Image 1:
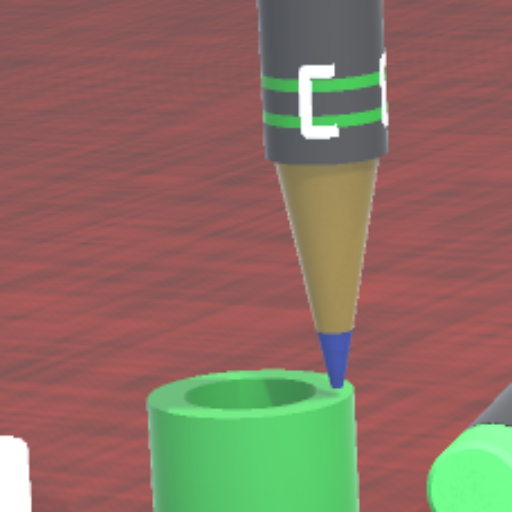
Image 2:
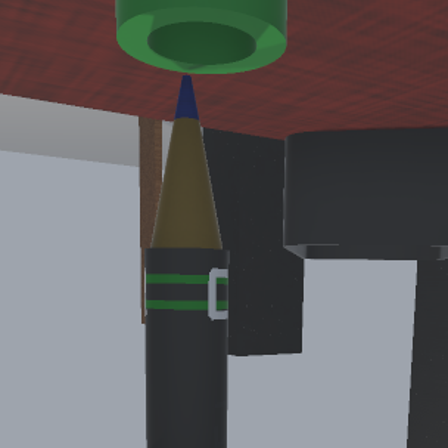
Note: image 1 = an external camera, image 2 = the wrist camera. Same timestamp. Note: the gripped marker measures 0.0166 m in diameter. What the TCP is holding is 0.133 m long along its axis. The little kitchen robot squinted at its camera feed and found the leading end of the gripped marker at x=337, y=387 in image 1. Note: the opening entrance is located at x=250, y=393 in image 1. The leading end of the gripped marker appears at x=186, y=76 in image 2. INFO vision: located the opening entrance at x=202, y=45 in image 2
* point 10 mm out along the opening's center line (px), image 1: x=246, y=322
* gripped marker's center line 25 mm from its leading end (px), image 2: x=186, y=213
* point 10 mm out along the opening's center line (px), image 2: x=202, y=107
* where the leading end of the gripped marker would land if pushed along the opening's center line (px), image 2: x=186, y=69
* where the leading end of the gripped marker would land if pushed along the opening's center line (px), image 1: x=337, y=395
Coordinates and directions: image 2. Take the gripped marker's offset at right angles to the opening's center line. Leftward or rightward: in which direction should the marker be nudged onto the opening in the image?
Rightward
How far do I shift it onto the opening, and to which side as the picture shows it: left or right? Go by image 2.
2.8 mm to the right
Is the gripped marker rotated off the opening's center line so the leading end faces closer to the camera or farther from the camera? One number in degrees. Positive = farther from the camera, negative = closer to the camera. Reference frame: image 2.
0
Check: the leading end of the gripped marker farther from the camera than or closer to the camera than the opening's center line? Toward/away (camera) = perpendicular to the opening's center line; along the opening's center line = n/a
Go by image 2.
farther
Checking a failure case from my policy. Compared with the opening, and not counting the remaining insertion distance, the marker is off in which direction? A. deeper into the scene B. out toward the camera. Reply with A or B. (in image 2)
A
